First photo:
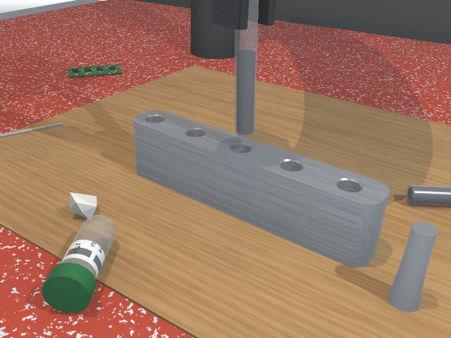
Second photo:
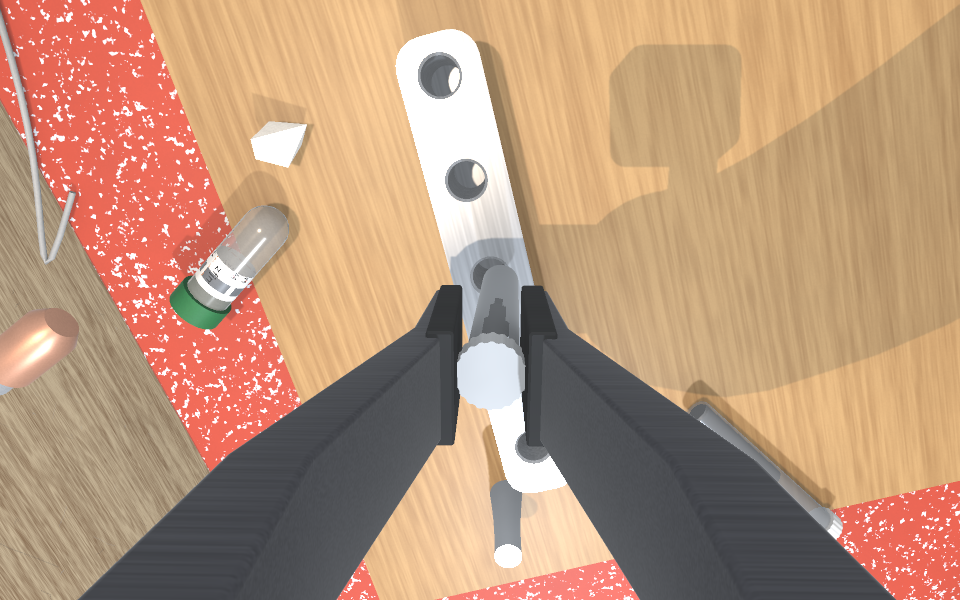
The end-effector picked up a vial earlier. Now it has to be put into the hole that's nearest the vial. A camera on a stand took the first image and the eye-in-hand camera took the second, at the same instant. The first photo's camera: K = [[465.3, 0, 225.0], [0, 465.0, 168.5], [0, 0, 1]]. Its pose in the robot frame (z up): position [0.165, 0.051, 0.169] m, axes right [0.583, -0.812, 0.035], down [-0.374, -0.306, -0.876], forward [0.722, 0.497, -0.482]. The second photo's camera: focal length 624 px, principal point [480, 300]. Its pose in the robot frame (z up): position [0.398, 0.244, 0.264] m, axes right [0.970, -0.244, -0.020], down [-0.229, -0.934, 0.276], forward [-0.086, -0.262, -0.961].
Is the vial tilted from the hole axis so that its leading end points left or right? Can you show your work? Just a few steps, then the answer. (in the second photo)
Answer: Leading end at [500, 281]
50 mm back along its center line: [496, 322]
If it were straight, that would be at [502, 326]
The difference has a component of 6.4 px left
At about 3.62 px/mm, that's 6.4 / 3.62 = 1.8 mm
Its tail end leans asin(1.8 / 50) = 2° that way, so its leading end points right
=> Right
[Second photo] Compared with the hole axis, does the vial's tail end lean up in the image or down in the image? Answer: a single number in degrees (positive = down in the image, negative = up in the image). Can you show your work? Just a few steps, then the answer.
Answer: Leading end at [500, 281]
50 mm back along its center line: [496, 322]
If it were straight, that would be at [502, 326]
The difference has a component of 4.1 px up in the image
At about 3.44 px/mm, that's 4.1 / 3.44 = 1.2 mm
Its tail end leans asin(1.2 / 50) = 1° that way, so its leading end points down in the image
=> -1
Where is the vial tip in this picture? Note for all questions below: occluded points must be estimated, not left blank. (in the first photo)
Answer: [244, 132]
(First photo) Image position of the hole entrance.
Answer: [240, 147]
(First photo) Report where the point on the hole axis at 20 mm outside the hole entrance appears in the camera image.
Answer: [242, 117]
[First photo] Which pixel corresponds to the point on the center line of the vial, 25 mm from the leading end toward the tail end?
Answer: [245, 94]
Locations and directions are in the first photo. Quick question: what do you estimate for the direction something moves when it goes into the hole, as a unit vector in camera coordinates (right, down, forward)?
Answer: [-0.04, 0.88, 0.48]
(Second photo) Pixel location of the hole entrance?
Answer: [490, 276]
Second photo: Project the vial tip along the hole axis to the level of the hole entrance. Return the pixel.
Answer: [500, 275]
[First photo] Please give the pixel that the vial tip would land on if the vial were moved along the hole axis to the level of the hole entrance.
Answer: [244, 145]
